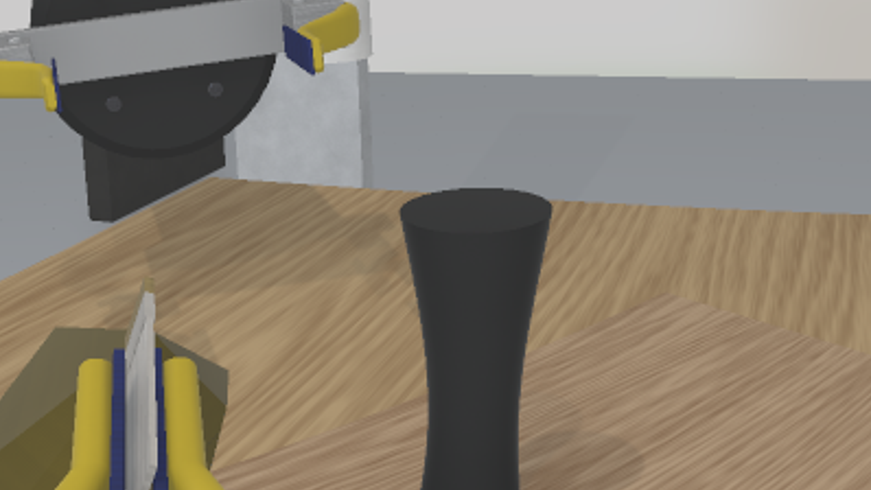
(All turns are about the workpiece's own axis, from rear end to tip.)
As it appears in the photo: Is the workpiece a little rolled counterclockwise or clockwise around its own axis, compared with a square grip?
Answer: clockwise
